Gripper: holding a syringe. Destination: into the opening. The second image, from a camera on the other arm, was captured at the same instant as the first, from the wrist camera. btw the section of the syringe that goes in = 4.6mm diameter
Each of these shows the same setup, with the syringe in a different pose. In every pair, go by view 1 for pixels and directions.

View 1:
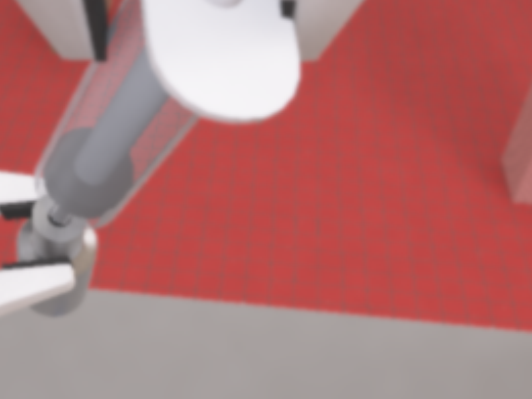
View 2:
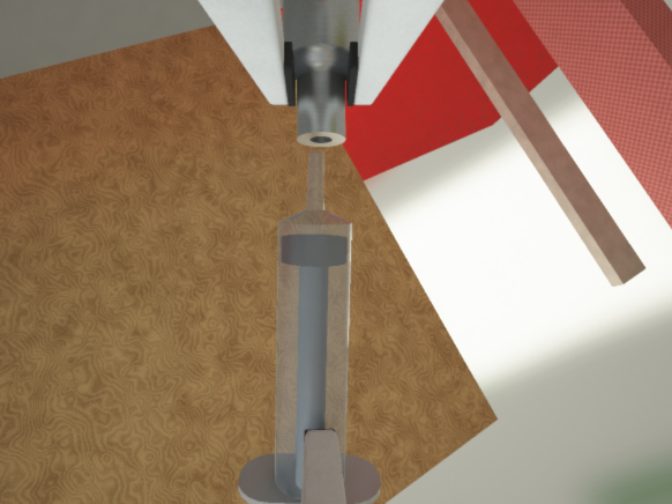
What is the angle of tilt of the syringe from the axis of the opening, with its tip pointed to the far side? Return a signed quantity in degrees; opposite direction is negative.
-1

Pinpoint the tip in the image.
x=60, y=215

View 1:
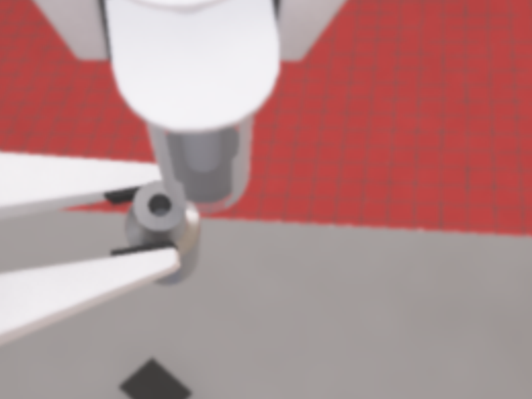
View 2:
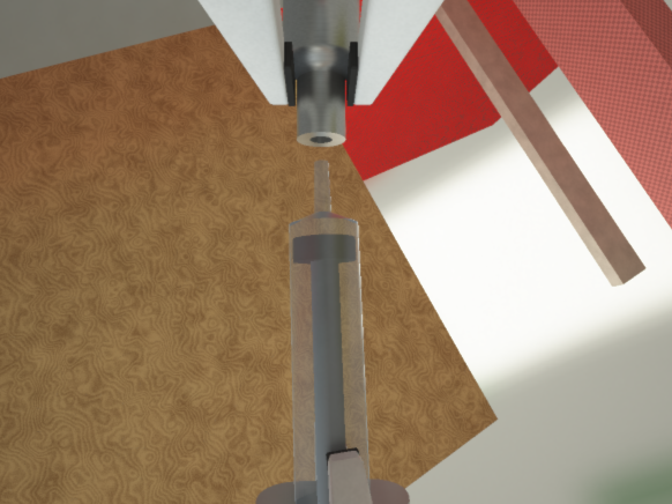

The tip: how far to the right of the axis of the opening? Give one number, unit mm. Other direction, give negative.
+11.1

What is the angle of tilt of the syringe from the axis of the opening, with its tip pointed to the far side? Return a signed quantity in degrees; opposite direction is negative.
-2

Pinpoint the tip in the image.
x=207, y=195

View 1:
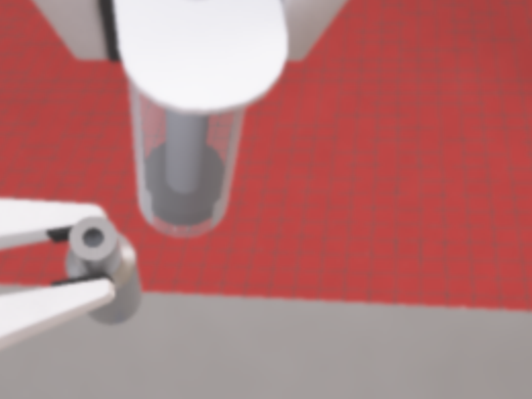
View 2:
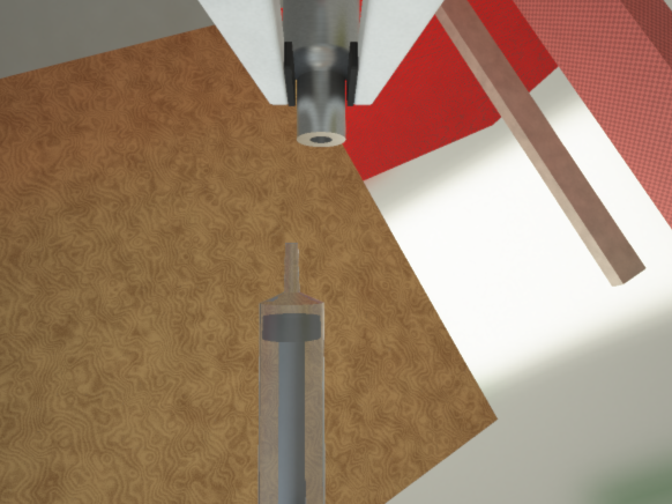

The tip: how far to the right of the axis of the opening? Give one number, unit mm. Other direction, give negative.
+21.5

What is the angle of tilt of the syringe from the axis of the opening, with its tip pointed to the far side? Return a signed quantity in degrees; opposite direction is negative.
0

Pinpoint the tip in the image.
x=181, y=226
